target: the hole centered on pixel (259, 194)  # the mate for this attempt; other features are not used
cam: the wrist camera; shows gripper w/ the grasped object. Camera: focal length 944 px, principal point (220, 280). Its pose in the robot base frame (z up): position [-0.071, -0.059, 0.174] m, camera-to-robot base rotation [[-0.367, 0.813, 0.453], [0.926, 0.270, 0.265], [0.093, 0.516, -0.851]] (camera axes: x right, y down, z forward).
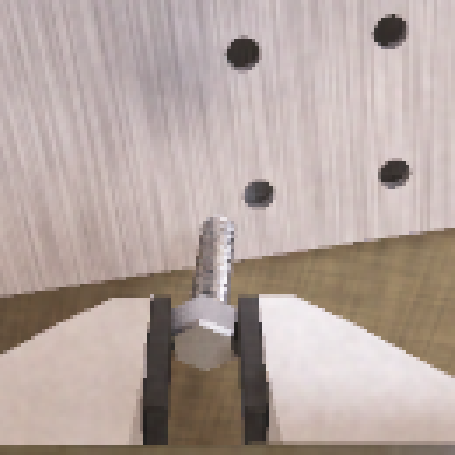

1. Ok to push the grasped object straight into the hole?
No. Tilt the grasped object's back end 12° right and 8° closer to the camera, pivoting on its tip. Shift the grasped object 7.0 mm right and 7.1 mm farther from the camera. Then push it straight in.

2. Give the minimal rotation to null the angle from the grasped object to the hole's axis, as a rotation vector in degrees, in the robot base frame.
[-6, -13, 0]

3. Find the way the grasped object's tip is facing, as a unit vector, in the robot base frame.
[-0.22, 0.10, -0.97]

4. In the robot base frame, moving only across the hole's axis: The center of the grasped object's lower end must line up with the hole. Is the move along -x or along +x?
+x

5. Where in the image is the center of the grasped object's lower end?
(219, 229)

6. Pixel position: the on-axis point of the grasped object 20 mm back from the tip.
(205, 330)

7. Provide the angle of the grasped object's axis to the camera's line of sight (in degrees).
38°

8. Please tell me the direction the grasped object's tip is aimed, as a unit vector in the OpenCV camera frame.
[0.08, -0.66, 0.75]

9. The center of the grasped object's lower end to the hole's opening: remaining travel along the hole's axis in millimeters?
21.0 mm
